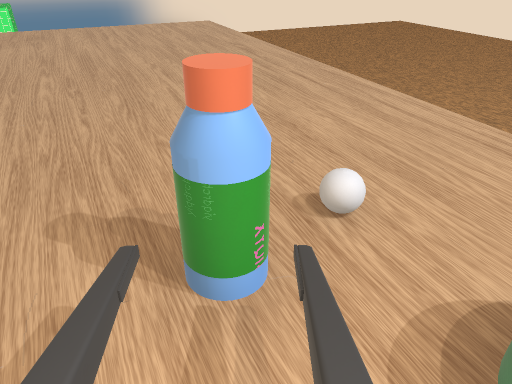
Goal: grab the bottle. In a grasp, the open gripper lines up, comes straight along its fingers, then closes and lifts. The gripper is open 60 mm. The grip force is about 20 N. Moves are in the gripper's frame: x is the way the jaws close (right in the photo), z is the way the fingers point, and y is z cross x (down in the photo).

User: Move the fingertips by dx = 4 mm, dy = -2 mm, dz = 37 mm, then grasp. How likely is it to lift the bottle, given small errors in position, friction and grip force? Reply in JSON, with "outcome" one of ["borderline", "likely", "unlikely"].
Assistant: {"outcome": "likely"}

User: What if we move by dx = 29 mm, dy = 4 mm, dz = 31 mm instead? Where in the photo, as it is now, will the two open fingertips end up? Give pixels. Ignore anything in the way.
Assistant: (219, 213) and (348, 213)

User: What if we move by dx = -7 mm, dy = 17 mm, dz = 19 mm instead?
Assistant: (138, 252) and (271, 251)

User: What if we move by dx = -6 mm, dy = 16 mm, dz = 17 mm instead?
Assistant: (139, 253) and (274, 252)

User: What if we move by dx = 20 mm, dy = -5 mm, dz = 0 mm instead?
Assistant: (190, 239) and (347, 238)

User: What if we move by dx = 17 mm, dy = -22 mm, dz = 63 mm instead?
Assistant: (197, 134) and (317, 134)

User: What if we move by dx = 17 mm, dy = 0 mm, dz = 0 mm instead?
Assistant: (183, 249) and (337, 249)

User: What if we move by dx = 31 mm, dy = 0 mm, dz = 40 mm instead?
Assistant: (224, 196) and (350, 196)

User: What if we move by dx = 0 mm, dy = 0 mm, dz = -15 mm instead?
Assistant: (129, 276) and (297, 275)
